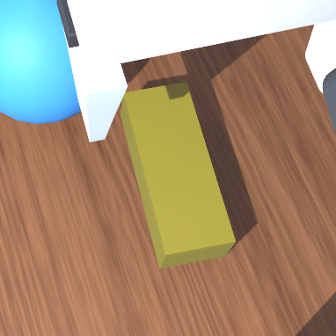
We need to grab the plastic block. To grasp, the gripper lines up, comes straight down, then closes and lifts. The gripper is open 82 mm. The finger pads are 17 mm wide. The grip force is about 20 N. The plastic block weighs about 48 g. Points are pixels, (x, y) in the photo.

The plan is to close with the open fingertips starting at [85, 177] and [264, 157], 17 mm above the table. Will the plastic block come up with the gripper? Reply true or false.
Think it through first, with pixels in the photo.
Way in: clear.
The fingers overlap it by 5 mm from their tips.
Width at the pads: 31 mm
Once gripped, the pads press on it head-on.
Weight: about 48 g
Center of mass: [173, 173], 0 mm horizontally from the middle of where it's gripped
The pads can hold that.
Answer: true
